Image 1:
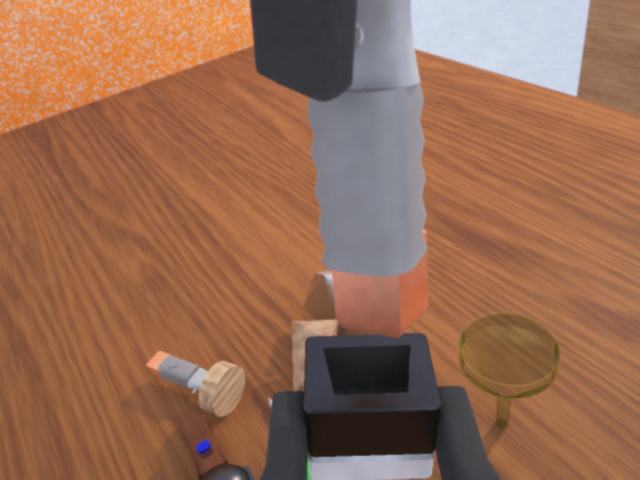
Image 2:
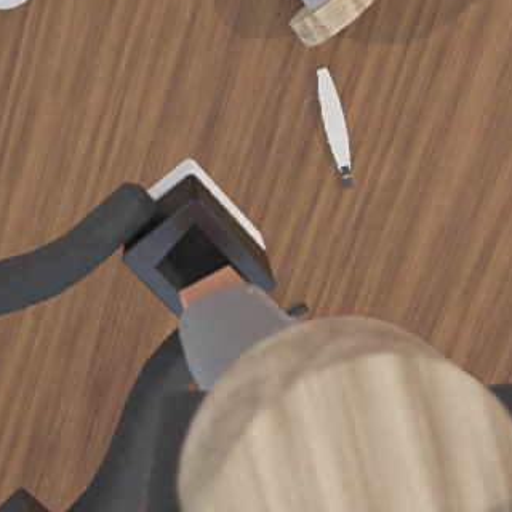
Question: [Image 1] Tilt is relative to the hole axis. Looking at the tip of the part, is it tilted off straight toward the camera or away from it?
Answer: Toward

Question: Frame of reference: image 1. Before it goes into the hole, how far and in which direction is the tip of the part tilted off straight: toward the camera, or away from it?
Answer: 13° toward the camera

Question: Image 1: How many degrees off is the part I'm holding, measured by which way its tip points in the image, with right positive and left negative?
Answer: 4°

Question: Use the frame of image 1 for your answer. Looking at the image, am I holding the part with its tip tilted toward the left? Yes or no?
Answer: No

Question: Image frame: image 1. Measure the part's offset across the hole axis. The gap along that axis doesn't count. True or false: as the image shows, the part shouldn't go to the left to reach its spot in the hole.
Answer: False

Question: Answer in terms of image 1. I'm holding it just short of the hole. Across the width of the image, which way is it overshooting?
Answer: To the right.

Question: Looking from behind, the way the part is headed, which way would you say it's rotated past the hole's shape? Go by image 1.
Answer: Clockwise.

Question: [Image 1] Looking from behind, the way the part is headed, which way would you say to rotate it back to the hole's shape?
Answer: Counterclockwise.
